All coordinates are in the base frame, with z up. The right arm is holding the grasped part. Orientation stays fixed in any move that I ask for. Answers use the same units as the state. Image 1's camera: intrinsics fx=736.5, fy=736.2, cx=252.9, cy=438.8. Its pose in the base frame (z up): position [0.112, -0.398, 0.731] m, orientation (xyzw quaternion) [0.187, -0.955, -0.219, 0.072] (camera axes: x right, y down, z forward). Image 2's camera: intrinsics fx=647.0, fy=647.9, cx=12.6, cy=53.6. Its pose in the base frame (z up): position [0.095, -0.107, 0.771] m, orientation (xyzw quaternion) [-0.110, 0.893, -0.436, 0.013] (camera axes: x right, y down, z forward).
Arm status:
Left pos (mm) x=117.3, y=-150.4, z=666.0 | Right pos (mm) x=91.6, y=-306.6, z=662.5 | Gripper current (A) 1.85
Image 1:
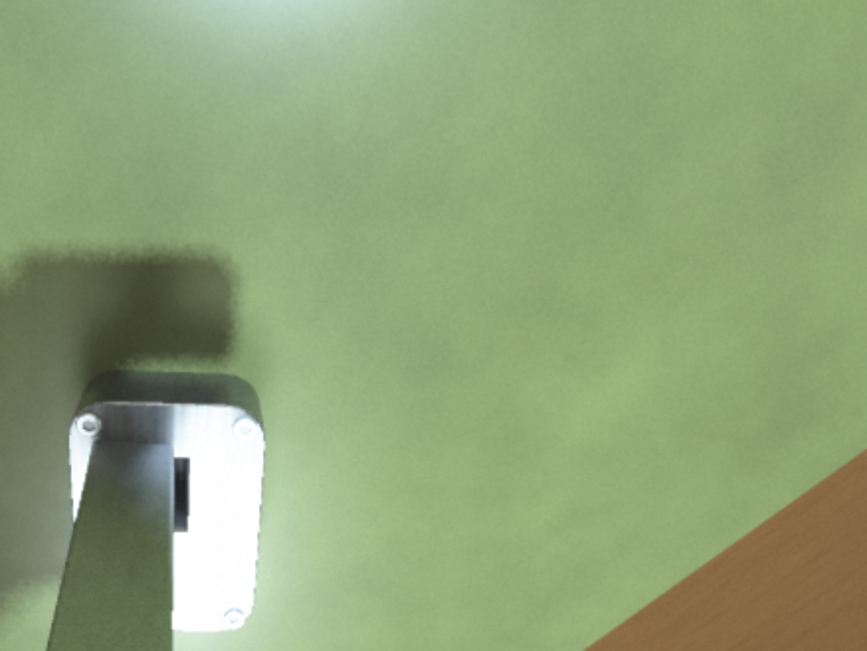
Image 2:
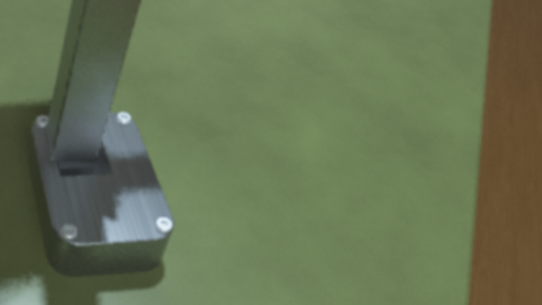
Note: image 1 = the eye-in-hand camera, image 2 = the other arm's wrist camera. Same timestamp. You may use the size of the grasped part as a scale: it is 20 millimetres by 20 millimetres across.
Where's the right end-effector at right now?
x=91.6, y=-306.6, z=662.5
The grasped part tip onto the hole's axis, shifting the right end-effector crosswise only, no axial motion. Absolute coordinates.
x=86.5, y=-302.5, z=662.5
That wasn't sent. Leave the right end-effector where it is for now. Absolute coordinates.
x=91.6, y=-306.6, z=662.5
